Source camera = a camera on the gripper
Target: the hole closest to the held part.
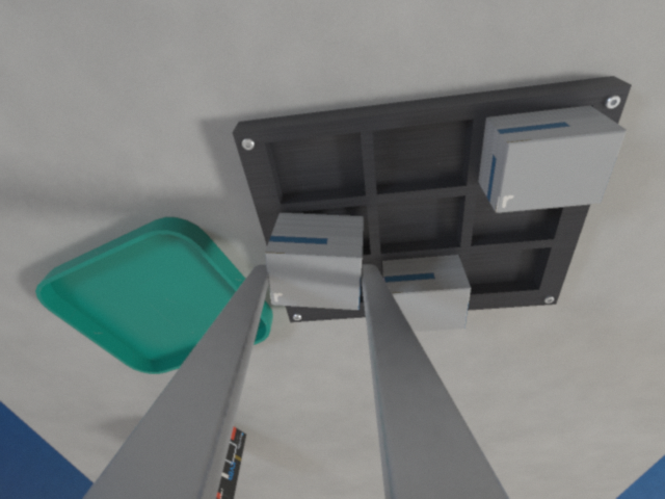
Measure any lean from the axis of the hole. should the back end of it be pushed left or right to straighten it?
right
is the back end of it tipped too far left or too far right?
left
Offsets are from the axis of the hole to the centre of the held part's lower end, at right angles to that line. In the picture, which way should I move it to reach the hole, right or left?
right
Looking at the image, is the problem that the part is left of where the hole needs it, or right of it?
It's left of it.
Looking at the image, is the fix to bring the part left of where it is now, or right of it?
The fix is to bring it right.
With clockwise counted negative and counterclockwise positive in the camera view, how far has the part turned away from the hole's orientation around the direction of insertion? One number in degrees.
-7°
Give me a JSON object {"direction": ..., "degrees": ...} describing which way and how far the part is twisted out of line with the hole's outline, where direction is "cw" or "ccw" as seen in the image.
{"direction": "cw", "degrees": 7}
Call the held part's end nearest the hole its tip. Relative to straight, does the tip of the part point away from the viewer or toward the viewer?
away
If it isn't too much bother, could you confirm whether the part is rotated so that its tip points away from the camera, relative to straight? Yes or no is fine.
Yes
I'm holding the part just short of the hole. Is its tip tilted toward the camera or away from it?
Away from the camera.
